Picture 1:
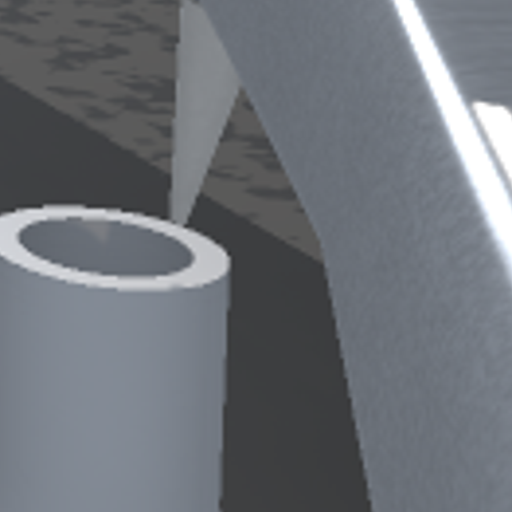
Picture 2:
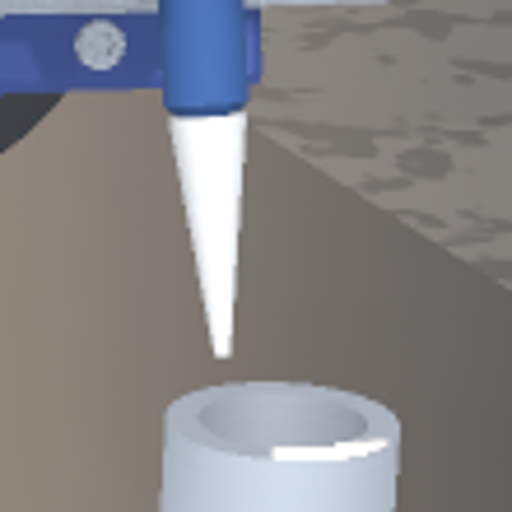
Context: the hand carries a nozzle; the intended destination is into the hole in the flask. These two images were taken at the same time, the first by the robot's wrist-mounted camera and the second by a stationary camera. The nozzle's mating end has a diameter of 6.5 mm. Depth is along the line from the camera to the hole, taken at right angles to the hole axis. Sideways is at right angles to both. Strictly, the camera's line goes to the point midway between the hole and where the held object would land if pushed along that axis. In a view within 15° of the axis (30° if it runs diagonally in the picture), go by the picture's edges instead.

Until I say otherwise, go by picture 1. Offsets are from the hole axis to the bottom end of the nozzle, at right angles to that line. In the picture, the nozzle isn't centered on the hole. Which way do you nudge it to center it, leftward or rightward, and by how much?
Leftward, 6 mm
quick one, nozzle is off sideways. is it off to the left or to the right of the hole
to the right
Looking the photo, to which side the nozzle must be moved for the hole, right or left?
Left
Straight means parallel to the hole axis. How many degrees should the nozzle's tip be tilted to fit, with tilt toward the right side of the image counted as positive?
8°
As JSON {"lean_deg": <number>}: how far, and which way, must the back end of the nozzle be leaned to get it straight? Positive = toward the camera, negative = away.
{"lean_deg": -13}
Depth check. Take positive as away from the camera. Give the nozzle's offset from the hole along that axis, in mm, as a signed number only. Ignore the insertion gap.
-3
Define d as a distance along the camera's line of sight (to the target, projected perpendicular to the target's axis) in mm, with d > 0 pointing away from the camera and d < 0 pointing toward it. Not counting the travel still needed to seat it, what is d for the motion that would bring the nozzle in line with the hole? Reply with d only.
3
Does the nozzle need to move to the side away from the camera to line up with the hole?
Yes
